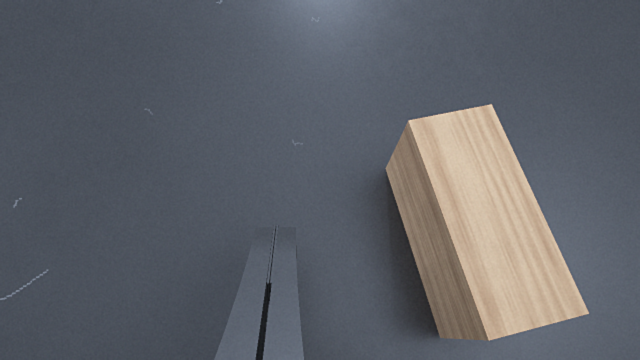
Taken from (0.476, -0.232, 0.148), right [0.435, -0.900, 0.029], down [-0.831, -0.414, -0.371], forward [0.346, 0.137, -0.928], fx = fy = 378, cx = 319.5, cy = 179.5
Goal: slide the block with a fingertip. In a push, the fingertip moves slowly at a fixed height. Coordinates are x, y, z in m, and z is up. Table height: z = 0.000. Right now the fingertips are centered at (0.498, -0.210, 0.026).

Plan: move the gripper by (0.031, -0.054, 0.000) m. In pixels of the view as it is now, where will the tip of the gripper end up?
(461, 222)

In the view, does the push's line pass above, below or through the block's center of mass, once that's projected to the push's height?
Through it

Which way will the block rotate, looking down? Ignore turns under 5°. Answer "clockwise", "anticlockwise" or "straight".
straight

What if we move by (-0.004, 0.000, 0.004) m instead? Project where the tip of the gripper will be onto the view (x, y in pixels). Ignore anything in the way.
(270, 242)

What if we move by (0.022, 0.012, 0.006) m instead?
(273, 158)
